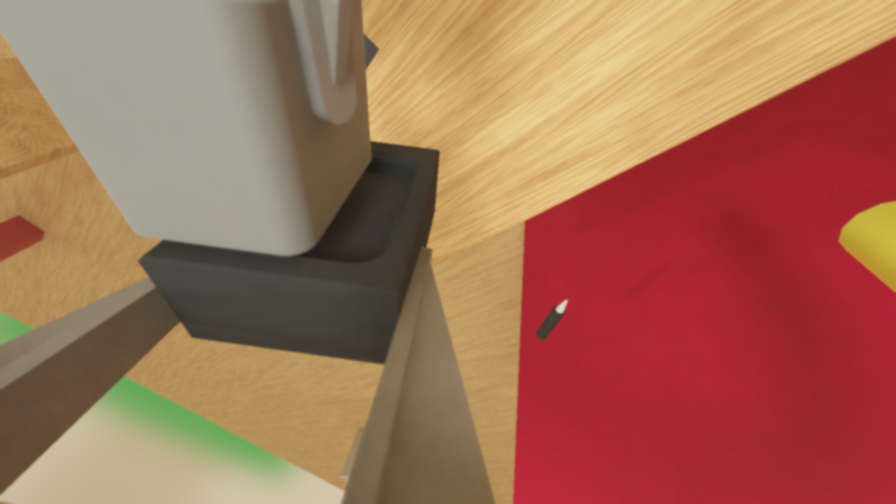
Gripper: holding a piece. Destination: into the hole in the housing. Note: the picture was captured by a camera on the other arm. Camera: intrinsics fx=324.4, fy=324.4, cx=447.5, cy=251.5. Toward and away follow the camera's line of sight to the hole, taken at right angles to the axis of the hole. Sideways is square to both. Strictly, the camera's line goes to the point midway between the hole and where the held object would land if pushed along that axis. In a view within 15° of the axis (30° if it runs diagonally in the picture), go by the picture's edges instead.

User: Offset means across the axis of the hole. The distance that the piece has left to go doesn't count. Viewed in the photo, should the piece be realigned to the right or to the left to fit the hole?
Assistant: Right
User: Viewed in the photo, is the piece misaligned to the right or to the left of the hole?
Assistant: Left
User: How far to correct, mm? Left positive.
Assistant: -14.6 mm
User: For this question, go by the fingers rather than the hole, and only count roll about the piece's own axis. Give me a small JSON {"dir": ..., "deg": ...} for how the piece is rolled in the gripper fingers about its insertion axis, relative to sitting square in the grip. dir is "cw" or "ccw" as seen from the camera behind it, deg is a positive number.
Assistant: {"dir": "ccw", "deg": 22}
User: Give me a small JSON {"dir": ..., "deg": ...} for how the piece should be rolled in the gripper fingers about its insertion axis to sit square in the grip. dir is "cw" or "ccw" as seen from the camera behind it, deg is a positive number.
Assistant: {"dir": "cw", "deg": 22}
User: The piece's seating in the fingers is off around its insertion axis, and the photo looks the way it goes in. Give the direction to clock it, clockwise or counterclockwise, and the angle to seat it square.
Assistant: clockwise, 22°
